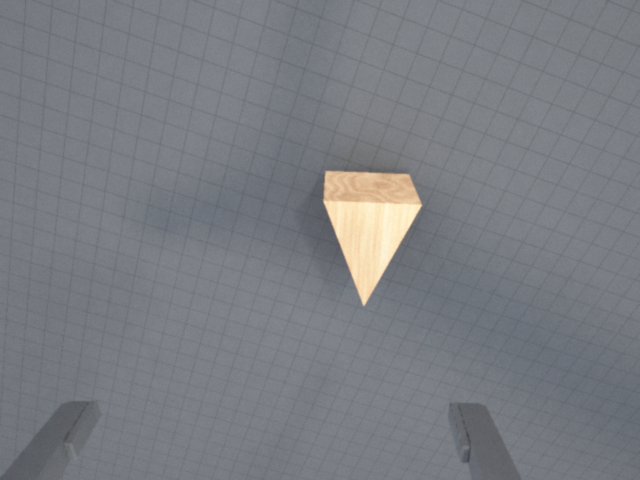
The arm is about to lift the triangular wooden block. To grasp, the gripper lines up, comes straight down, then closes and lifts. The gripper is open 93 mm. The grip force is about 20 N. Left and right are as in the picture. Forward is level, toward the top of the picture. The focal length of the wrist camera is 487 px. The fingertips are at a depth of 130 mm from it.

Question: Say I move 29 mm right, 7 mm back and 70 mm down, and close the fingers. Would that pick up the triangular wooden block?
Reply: Yes.
